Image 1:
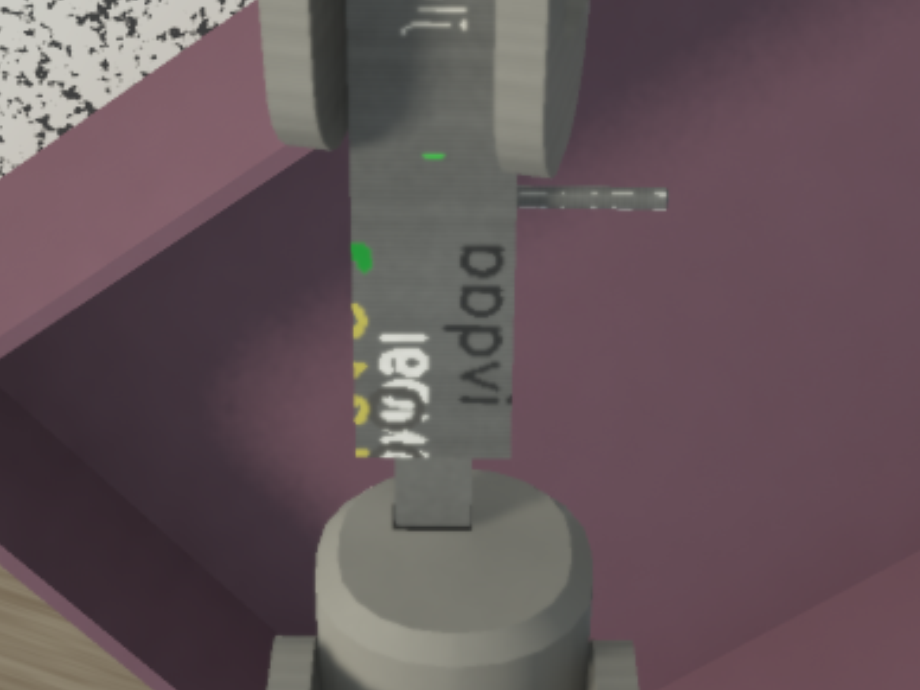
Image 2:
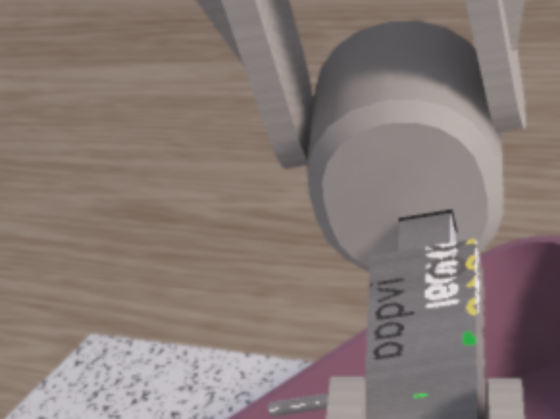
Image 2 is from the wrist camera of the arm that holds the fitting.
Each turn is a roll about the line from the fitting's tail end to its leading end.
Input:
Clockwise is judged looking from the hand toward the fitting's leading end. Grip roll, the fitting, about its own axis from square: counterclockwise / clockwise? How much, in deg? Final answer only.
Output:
Counterclockwise, 12°
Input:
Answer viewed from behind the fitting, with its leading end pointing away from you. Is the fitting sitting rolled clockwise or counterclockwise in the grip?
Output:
Counterclockwise
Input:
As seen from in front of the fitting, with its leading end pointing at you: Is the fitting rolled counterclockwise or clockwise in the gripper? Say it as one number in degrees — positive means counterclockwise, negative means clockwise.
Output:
-12
